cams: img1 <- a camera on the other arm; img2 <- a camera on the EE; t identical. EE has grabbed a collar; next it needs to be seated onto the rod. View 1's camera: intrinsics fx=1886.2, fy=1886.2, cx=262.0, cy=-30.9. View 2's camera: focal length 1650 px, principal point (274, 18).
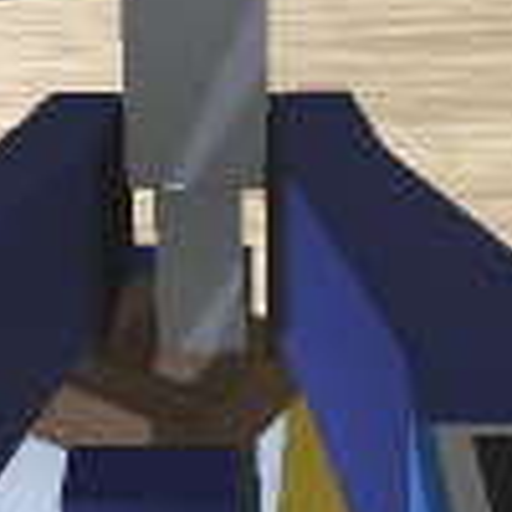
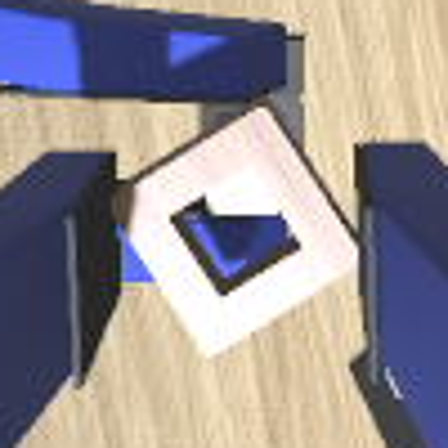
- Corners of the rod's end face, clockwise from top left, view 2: (208, 140), (283, 141), (282, 214), (208, 213)
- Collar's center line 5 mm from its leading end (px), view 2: (236, 225)
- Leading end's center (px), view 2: (238, 214)
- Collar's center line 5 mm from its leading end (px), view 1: (165, 387)
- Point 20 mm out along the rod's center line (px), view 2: (239, 217)
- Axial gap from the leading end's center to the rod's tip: 2 mm

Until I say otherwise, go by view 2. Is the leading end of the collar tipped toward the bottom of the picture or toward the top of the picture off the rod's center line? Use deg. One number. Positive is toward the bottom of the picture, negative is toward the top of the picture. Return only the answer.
0
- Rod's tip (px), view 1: (202, 326)
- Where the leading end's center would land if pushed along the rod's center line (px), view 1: (163, 331)

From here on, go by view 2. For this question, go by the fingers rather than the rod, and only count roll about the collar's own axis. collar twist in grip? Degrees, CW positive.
-31°
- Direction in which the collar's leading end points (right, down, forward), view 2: [0.02, -0.11, 0.99]
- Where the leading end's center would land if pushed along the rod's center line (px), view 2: (239, 210)

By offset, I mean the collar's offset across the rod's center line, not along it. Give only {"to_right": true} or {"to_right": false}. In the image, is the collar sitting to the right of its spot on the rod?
{"to_right": false}

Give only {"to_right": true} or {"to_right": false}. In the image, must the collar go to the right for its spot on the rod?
{"to_right": true}
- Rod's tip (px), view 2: (246, 177)
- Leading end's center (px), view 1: (164, 347)
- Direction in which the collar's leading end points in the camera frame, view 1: [0.00, -0.91, -0.41]

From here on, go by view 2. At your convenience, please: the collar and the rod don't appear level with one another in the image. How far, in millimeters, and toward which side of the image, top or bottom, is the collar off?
Toward the bottom, 4 mm

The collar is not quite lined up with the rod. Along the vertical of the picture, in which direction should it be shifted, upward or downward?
Upward

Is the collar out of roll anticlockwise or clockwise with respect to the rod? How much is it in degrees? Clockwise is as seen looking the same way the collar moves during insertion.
Anticlockwise, 33°

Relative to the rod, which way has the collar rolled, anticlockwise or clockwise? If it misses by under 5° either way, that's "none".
Anticlockwise
